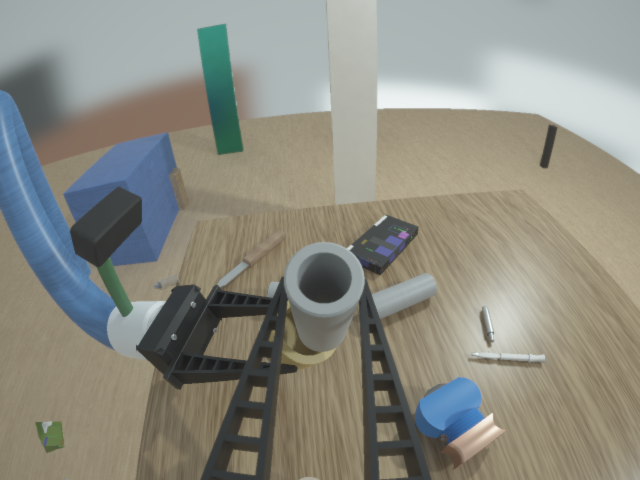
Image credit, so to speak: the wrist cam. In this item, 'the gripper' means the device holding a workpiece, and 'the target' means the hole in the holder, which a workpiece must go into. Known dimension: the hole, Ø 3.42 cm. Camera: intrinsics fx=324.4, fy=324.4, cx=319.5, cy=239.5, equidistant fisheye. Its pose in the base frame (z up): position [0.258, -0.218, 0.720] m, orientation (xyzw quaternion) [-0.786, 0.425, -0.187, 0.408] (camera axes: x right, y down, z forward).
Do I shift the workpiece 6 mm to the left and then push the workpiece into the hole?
No. Swing the workpiece's rear end 25° to the right and 4° toward the top of the picture, pivoting on its tip. Then make that move, and push it straight in.
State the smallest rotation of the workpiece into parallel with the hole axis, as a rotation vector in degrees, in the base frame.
[17, 15, 11]
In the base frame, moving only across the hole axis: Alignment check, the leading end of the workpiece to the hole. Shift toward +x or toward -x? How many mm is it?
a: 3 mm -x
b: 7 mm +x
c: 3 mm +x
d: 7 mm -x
a
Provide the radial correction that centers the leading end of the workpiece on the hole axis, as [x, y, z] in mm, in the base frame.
[-2.9, 4.3, 3.0]
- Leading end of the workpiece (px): (322, 327)
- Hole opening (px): (307, 328)
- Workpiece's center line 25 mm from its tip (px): (322, 317)
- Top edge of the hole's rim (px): (307, 303)
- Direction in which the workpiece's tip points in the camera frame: [0.00, 0.47, 0.88]
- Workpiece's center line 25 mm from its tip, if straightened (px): (342, 316)
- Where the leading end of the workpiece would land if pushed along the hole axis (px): (315, 331)
